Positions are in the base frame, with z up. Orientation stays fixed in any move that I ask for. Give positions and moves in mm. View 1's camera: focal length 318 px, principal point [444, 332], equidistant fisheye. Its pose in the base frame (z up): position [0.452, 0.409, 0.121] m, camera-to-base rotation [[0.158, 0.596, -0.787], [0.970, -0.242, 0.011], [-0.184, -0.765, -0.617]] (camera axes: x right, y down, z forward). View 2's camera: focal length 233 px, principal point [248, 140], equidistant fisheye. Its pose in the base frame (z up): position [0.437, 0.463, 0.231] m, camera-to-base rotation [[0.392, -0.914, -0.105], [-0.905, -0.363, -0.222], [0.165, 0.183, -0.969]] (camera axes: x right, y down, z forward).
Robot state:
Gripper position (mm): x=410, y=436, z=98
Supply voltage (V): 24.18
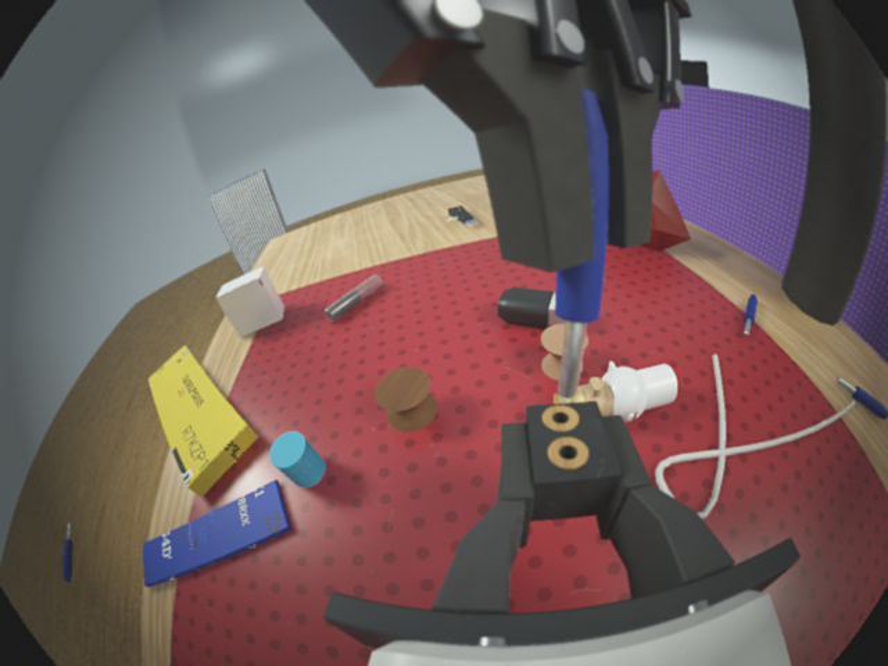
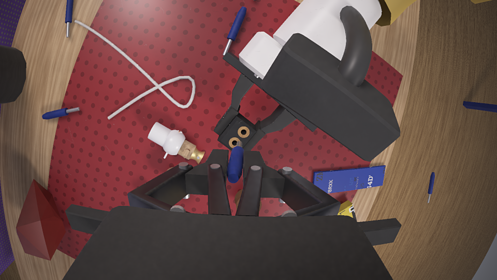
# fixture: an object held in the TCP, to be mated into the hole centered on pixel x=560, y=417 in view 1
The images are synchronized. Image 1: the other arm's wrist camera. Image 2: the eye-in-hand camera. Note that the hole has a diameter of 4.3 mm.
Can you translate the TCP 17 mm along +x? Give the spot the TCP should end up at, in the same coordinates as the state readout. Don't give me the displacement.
x=427, y=436, z=98
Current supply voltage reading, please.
24.18 V
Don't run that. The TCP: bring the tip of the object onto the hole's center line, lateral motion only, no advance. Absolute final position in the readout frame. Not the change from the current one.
x=405, y=438, z=97
